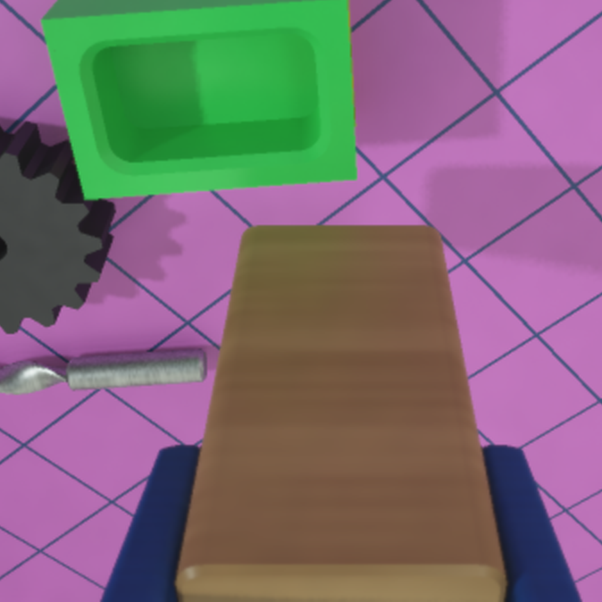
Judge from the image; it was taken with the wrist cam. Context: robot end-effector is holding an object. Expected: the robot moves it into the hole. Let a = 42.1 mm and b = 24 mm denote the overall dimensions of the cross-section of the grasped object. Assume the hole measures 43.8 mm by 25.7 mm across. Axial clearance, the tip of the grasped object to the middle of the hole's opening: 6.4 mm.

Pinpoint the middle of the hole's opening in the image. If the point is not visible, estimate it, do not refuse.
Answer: (208, 104)

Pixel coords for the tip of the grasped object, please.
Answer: (341, 269)

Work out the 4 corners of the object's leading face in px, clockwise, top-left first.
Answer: (244, 226), (437, 226), (431, 310), (250, 310)

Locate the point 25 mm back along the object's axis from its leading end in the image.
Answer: (341, 348)

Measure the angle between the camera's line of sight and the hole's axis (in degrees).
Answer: 25

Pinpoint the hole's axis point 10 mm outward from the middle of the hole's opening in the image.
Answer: (203, 126)

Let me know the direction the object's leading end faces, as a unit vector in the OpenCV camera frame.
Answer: [0.00, -0.49, 0.87]

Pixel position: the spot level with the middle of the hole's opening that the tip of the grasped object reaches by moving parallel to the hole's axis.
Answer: (339, 252)

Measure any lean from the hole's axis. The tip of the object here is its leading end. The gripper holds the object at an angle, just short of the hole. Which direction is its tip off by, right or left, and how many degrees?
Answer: Right, 2 degrees

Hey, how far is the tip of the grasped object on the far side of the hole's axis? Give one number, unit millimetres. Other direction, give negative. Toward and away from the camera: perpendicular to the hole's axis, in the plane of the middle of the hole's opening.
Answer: 34

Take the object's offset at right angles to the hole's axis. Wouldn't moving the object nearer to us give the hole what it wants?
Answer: Yes

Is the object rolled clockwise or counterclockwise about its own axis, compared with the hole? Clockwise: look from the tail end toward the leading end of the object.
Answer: clockwise

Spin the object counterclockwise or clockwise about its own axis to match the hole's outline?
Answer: counterclockwise

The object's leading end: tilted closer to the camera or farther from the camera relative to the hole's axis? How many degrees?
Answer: 0°

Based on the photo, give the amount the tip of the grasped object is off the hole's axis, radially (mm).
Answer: 45
